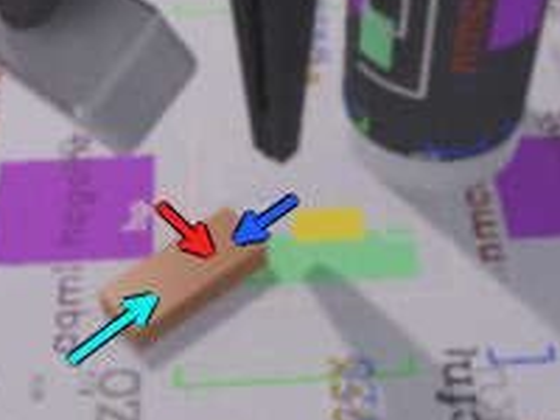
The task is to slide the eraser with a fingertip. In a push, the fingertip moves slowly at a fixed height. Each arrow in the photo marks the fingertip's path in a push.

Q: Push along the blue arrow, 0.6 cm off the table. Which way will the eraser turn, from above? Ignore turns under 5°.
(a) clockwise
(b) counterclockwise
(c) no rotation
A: c
